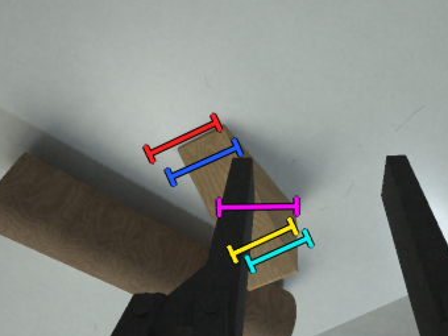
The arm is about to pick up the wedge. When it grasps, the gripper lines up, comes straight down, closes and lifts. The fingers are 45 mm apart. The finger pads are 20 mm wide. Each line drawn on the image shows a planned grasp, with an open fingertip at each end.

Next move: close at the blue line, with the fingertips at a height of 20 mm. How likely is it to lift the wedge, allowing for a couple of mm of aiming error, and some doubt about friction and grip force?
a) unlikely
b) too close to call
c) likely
a
